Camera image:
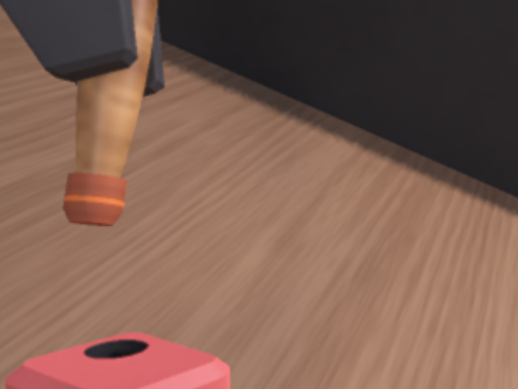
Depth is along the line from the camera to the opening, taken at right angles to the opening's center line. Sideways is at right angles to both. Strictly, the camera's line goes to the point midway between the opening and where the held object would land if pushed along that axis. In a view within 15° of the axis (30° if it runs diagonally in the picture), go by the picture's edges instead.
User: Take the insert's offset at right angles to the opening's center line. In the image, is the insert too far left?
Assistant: Yes
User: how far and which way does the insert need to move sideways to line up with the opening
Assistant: 3.7 mm right
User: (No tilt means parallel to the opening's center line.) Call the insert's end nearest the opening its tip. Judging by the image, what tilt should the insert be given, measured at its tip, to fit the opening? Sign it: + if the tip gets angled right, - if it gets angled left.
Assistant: 7°
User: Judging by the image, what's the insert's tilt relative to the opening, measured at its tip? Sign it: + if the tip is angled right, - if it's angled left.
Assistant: -7°
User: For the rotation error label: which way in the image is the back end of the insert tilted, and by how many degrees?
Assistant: Right, 7°
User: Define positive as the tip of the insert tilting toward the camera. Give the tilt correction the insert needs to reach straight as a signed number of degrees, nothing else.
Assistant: -15
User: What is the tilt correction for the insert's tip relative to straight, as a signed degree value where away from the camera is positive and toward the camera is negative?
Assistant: +15°
